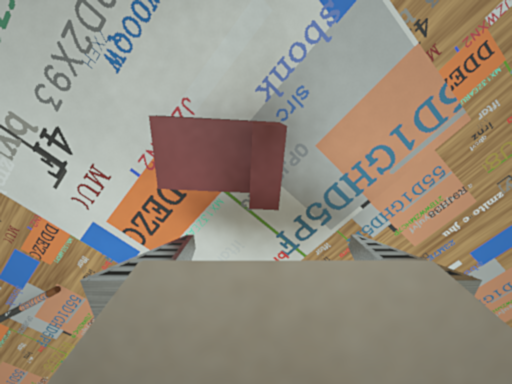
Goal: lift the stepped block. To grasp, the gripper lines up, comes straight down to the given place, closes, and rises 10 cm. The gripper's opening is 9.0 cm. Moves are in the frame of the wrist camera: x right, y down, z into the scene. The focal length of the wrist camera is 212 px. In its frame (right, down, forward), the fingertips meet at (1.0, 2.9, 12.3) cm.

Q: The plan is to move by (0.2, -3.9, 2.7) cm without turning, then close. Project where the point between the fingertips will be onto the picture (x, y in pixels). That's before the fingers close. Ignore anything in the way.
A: (272, 177)

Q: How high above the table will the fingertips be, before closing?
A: 1.8 cm

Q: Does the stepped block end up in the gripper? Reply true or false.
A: true

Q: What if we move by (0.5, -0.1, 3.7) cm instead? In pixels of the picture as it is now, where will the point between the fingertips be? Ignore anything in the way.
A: (275, 228)

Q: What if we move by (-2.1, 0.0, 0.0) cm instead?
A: (235, 241)

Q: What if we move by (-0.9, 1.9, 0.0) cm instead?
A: (256, 274)
